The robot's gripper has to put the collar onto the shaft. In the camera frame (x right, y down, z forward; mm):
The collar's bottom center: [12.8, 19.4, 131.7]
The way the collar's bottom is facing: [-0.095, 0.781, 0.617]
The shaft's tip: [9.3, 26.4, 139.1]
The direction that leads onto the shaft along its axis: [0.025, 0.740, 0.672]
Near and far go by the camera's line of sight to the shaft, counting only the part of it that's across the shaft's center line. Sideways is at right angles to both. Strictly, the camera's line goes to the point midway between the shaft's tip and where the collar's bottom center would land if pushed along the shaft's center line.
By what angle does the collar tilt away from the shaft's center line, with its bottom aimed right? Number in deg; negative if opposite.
-6
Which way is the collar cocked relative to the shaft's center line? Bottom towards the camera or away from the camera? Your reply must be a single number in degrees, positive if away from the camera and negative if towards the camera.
-5
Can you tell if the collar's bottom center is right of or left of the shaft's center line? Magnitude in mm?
Right, 3.7 mm
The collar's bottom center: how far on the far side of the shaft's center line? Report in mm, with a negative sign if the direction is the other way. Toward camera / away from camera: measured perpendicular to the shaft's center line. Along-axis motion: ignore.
-0.4
